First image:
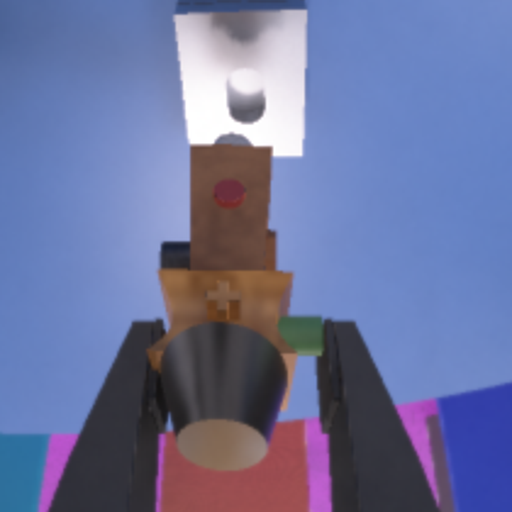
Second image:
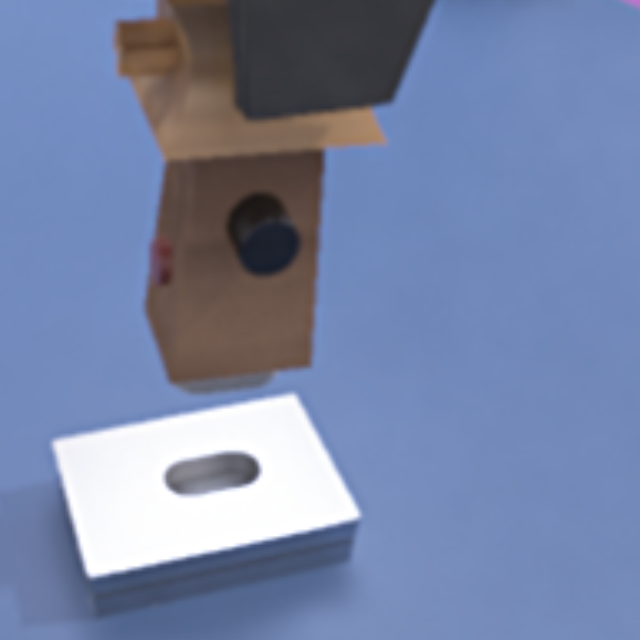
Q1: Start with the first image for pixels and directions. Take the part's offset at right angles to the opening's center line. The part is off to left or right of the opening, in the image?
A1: Left

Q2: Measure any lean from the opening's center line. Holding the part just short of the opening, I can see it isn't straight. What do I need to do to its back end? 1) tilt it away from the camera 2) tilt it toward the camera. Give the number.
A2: 2
